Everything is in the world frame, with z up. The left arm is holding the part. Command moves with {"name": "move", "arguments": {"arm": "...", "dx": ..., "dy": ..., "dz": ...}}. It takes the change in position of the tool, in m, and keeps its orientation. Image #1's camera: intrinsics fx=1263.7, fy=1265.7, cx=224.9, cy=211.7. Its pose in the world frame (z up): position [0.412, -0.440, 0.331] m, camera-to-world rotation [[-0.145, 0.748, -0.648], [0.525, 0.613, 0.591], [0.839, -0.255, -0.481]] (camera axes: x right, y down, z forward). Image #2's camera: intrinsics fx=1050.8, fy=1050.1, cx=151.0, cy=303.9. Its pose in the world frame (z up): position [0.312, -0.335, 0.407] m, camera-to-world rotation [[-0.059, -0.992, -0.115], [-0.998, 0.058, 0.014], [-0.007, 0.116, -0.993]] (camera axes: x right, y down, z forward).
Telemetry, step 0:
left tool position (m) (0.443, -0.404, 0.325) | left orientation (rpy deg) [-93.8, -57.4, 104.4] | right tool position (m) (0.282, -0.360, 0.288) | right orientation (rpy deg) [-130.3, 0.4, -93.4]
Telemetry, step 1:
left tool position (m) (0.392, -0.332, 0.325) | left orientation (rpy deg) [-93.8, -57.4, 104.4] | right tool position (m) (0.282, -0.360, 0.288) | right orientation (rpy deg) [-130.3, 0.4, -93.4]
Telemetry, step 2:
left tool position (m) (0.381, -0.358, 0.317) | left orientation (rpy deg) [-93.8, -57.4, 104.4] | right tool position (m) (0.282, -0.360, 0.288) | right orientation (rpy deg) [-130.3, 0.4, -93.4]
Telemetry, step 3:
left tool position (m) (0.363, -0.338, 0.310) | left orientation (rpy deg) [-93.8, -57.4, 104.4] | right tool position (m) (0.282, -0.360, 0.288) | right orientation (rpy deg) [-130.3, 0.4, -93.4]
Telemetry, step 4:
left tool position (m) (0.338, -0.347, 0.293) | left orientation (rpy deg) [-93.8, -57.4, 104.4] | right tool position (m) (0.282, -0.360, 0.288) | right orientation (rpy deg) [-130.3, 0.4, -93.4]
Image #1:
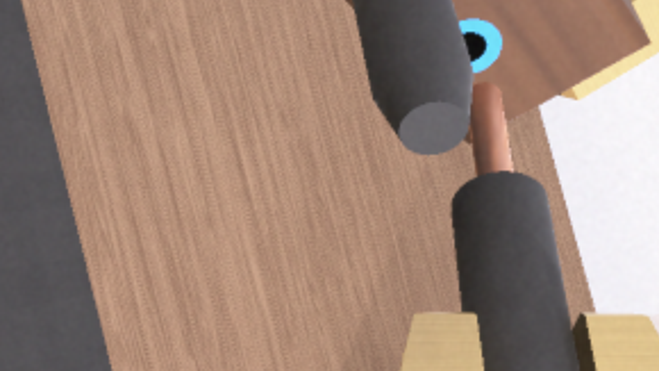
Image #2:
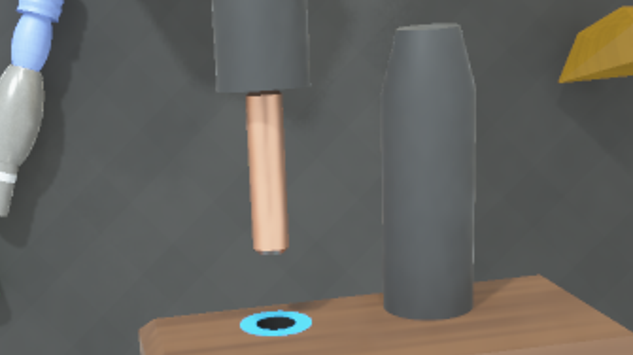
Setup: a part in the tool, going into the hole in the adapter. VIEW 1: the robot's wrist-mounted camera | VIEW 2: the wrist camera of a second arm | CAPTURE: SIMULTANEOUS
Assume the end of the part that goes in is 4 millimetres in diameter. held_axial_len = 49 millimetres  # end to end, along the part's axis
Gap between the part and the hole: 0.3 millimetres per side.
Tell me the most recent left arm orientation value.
[-93.8, -57.4, 104.4]

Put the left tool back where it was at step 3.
{"name": "move", "arguments": {"arm": "left", "dx": 0.025, "dy": 0.009, "dz": 0.017}}
